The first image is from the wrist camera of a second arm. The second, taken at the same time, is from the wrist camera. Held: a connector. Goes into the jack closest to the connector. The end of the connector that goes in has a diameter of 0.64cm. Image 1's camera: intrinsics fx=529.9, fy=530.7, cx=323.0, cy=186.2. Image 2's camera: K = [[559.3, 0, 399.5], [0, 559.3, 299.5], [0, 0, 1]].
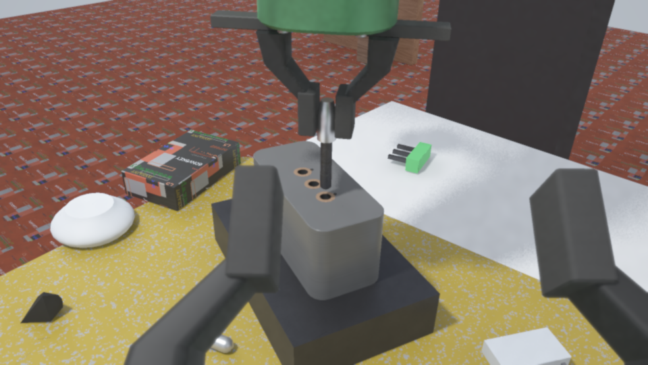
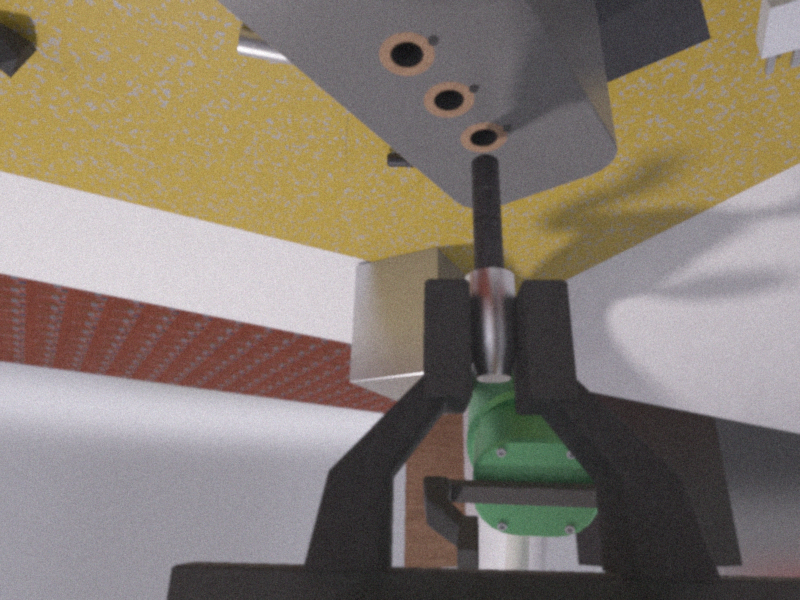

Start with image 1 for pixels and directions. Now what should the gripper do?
It's lined up and straight, so slide it straight in.
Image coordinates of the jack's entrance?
(325, 196)
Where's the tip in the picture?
(325, 187)
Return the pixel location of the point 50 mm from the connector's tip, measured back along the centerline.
(327, 103)
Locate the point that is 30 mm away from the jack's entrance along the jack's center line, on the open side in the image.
(326, 149)
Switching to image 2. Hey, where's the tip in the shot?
(484, 159)
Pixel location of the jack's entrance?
(483, 137)
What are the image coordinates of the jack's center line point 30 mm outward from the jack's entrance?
(489, 251)
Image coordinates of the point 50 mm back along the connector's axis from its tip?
(493, 370)
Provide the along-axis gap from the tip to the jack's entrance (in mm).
6 mm
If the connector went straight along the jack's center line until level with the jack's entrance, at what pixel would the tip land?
(483, 137)
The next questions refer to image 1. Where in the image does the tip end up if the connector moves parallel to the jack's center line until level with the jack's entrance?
(325, 196)
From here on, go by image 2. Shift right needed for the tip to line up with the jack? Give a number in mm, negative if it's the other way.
0
